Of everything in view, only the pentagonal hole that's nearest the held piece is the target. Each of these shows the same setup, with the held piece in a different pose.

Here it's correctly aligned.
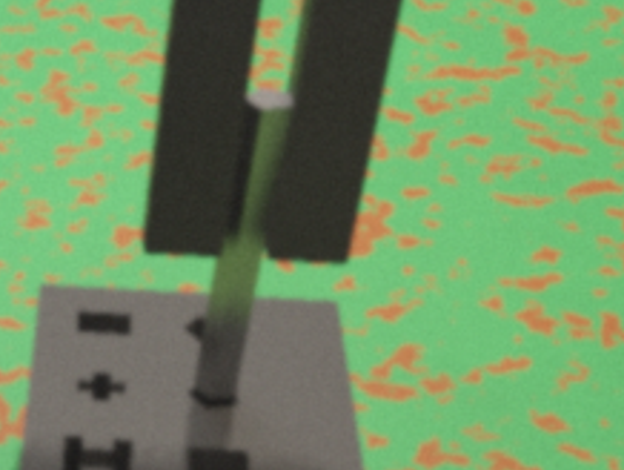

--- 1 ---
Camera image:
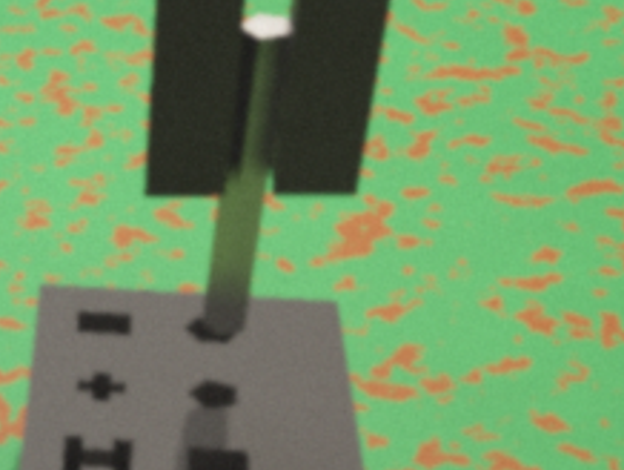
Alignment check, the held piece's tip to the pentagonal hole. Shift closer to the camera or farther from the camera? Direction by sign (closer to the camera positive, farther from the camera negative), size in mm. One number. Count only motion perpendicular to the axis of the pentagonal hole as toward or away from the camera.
3.9

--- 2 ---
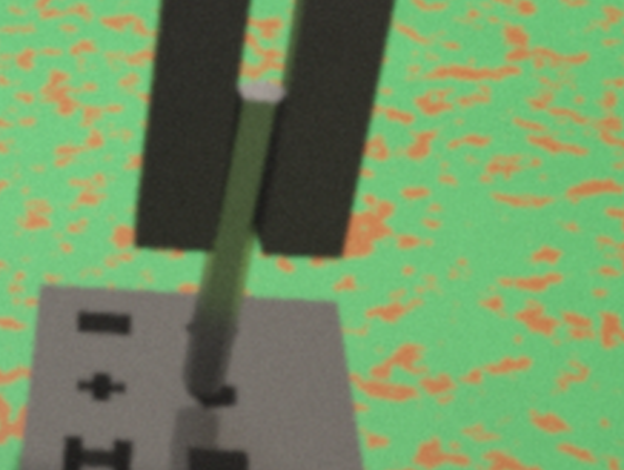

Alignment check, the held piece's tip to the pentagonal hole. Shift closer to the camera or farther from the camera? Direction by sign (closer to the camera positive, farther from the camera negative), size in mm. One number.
-3.6
